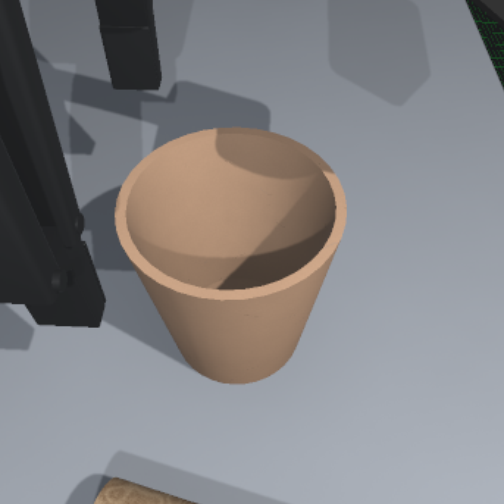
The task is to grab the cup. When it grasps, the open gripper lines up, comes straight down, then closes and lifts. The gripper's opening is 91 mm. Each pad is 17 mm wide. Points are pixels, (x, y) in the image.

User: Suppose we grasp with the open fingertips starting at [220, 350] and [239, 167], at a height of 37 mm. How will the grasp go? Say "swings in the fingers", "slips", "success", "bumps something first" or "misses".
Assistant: bumps something first
